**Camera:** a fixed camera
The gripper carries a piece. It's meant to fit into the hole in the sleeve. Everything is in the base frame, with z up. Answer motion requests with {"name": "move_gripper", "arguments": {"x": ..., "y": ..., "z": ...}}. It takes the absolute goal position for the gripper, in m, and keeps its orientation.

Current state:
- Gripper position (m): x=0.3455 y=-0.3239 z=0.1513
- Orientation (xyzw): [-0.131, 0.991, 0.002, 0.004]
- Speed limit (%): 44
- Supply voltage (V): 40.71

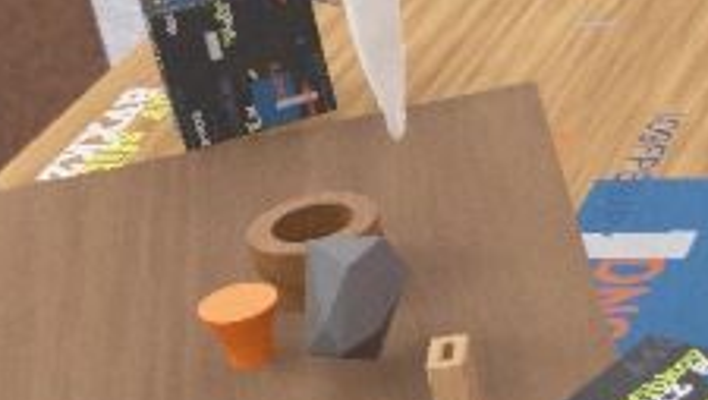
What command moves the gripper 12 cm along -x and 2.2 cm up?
{"name": "move_gripper", "arguments": {"x": 0.2255, "y": -0.3239, "z": 0.1733}}
